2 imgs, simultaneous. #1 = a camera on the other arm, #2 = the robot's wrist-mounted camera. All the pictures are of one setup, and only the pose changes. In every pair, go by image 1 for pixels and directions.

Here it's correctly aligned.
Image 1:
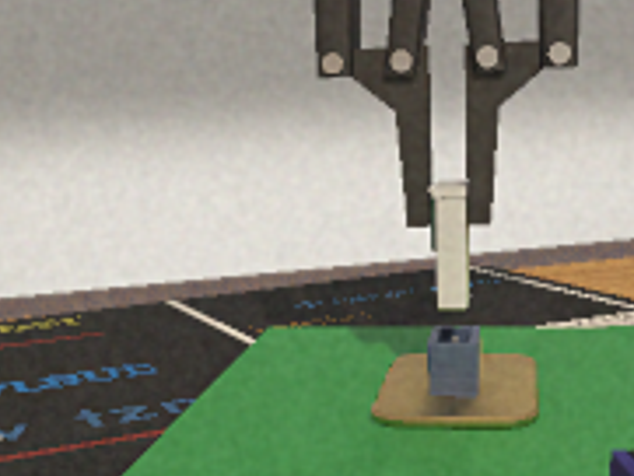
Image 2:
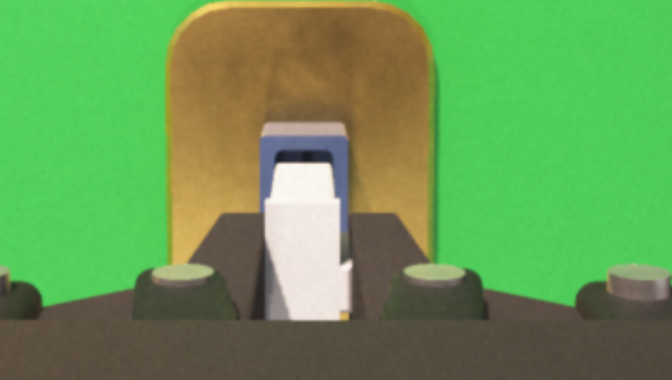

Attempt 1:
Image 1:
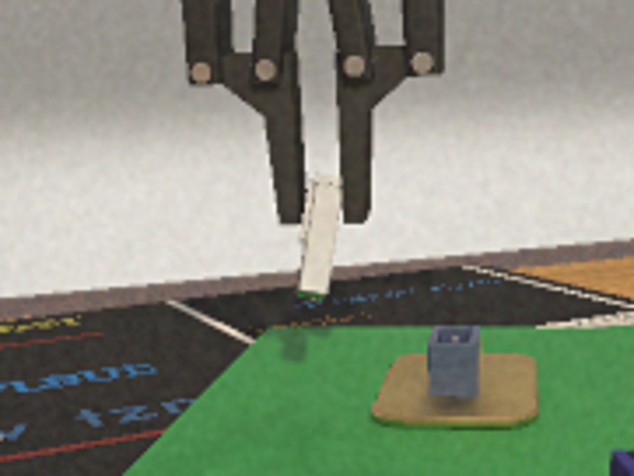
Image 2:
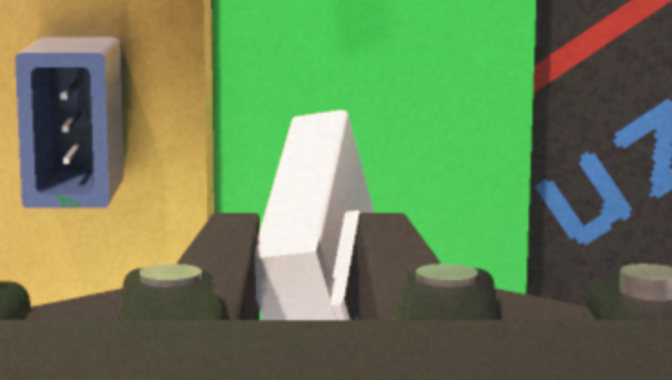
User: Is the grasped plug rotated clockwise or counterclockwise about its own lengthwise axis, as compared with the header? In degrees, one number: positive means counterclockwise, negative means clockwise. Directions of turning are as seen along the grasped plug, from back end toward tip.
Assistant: 12.9

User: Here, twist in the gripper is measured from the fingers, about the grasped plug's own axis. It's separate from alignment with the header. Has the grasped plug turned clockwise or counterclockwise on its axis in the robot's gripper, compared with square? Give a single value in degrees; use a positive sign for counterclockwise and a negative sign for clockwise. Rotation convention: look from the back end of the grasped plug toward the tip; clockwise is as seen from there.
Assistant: 14.2

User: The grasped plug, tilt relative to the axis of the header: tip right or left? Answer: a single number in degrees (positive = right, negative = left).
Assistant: -10.3

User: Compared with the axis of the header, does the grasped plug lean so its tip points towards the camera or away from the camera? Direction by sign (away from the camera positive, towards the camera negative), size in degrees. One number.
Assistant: -17.8
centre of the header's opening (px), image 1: (454, 334)
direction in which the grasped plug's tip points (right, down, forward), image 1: [-0.16, 0.98, -0.11]

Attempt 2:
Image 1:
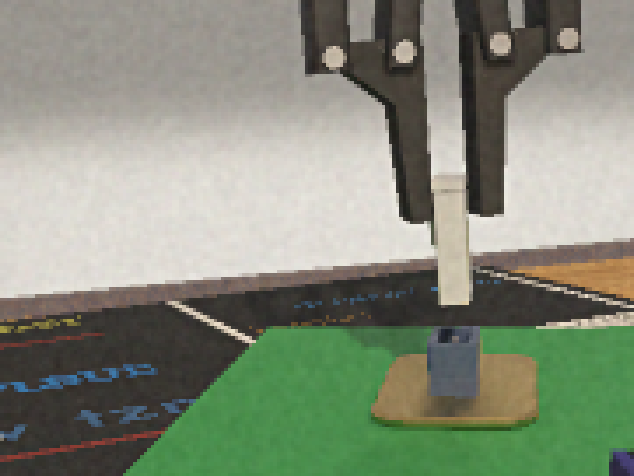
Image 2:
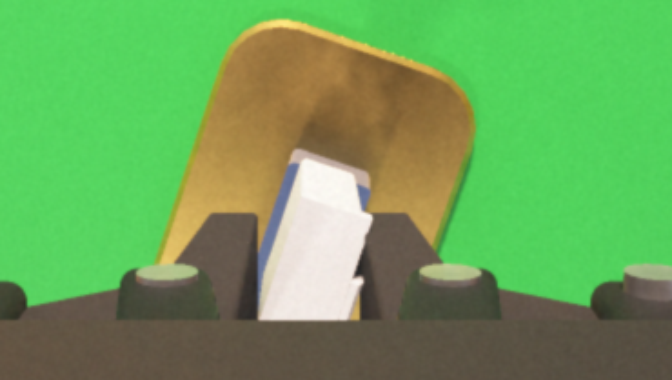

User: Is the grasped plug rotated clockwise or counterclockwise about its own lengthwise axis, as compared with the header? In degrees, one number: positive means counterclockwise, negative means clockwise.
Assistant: 0.4

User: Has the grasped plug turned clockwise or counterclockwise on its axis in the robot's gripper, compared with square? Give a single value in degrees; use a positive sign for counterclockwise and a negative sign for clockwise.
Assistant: -18.4

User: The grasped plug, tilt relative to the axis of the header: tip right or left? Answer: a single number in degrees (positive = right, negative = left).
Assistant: 2.2

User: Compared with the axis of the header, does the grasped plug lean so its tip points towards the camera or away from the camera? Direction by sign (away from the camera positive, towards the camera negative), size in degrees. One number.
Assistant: 0.0
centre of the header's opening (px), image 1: (454, 334)
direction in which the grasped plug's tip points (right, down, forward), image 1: [0.08, 0.98, 0.18]

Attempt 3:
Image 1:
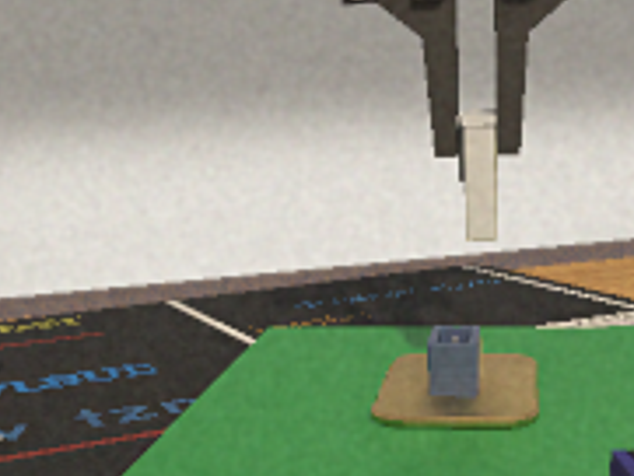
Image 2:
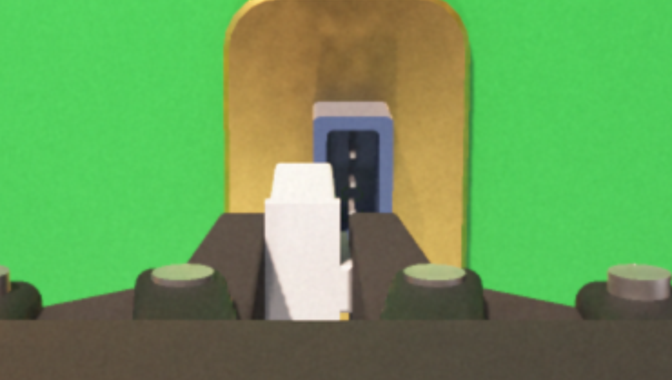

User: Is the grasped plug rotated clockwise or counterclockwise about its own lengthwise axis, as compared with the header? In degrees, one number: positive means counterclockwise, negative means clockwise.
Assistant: 0.0

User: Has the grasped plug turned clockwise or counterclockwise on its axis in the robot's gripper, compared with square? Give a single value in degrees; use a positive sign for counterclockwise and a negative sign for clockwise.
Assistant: 0.0

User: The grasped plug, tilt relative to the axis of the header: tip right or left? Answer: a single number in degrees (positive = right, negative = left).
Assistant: 0.3

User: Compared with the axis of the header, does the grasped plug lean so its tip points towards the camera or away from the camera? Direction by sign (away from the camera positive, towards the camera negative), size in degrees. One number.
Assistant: 2.9
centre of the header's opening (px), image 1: (454, 334)
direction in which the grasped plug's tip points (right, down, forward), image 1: [0.06, 0.97, 0.23]

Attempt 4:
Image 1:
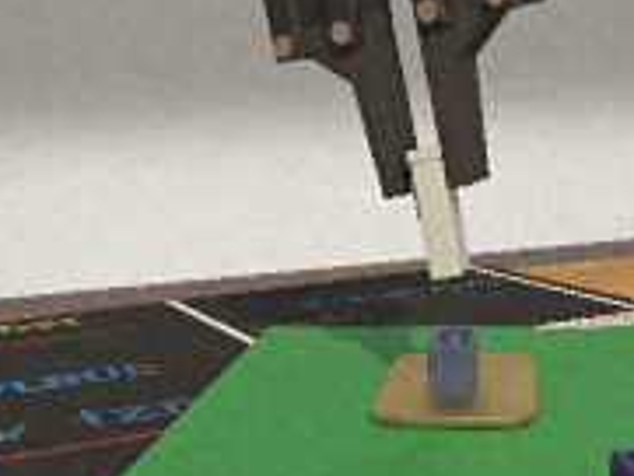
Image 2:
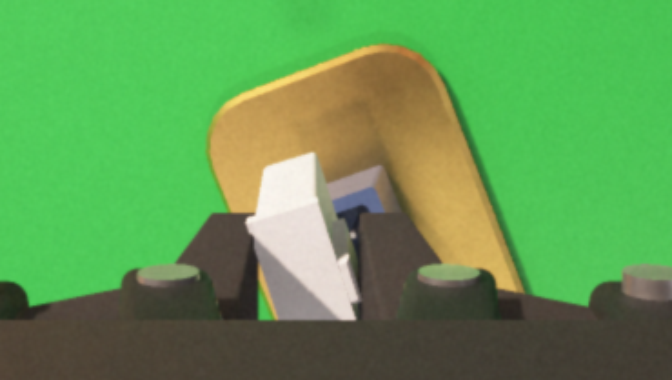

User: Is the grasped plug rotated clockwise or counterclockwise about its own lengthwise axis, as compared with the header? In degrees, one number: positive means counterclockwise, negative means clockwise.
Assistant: -4.3

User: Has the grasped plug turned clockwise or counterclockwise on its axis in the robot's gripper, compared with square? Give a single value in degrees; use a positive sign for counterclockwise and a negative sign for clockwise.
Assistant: 17.6

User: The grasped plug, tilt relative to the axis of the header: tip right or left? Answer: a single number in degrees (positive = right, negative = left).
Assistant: 8.6

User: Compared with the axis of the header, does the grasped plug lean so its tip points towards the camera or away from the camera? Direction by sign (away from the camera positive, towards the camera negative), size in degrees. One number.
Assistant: -2.6
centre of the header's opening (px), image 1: (454, 334)
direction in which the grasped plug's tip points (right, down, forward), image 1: [0.19, 0.97, 0.12]

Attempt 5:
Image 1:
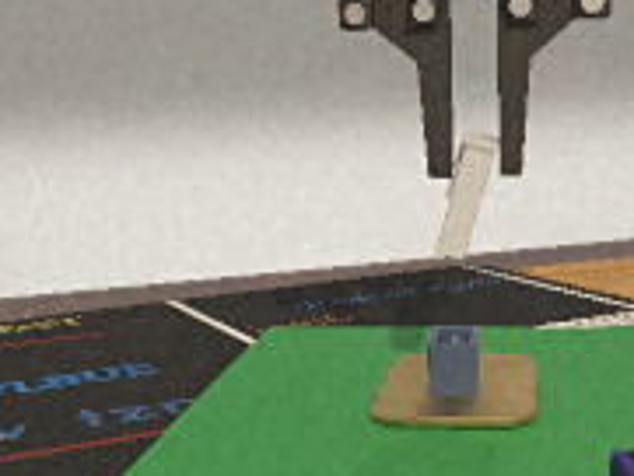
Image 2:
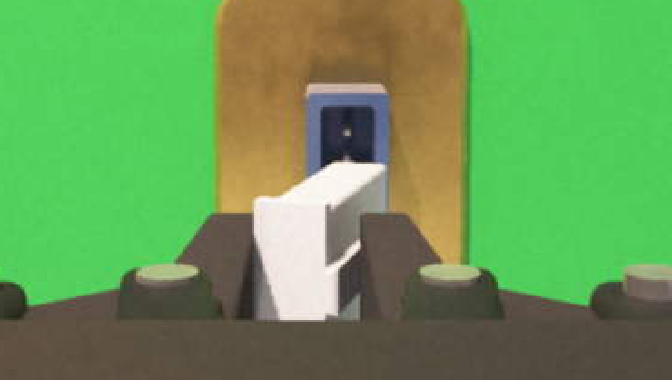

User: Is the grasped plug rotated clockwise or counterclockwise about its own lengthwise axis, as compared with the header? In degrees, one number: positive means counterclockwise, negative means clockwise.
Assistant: 0.0

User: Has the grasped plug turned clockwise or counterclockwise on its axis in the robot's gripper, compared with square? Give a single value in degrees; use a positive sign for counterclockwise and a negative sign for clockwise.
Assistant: 0.1

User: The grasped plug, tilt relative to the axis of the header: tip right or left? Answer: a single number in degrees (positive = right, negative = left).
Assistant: -16.7

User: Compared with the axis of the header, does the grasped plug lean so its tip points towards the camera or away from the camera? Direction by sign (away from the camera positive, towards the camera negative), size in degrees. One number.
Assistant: 0.7
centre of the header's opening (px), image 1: (454, 334)
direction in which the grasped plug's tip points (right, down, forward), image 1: [-0.24, 0.94, 0.23]
